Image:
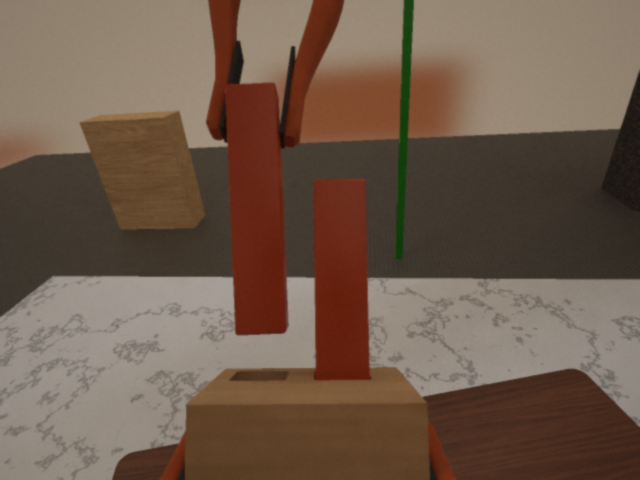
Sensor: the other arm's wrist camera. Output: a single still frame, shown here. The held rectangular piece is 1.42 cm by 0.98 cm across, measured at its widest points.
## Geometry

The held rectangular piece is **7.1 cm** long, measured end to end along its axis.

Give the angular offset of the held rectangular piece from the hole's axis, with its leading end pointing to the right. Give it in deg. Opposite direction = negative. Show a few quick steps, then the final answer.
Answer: Leading end at (263, 331)
50 mm back along its center line: (255, 160)
If it were straight, that would be at (263, 163)
The difference has a component of 7.3 px to the left
At about 3.4 px/mm, that's 7.3 / 3.4 = 2.1 mm
Its rear end leans asin(2.1 / 50) = 2° that way, so its leading end points to the right
Answer: 2

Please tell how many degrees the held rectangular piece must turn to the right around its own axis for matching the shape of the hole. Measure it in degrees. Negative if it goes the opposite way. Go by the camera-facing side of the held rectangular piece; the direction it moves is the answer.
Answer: -1

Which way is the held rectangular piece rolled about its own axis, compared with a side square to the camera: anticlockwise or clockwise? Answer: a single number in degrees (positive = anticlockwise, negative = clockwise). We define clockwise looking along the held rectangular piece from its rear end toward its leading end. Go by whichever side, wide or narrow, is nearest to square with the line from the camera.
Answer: -9

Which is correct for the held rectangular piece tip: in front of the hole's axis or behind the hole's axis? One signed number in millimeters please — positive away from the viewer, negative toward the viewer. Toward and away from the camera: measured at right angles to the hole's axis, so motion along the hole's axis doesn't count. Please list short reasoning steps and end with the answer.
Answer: Leading end at (263, 331), hole at (260, 375)
Gap along the axis ≈ 11.2 mm
Pushed straight in, it lands at (263, 371)
Its miss has a component of 4.4 px away from the viewer
Scale that way ≈ 0.86 px/mm
Offset = 4.4 / 0.86 = 5.1 mm
Answer: 5.1

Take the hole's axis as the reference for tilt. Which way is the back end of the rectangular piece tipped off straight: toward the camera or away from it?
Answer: The back end is tipped toward the camera.

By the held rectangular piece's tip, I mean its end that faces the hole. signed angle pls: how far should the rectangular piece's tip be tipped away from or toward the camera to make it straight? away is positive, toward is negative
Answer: -3°
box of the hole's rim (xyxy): [227, 370, 289, 381]
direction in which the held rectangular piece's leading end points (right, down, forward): [0.05, 1.00, -0.02]
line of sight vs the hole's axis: 76 deg
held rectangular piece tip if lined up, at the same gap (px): (260, 334)
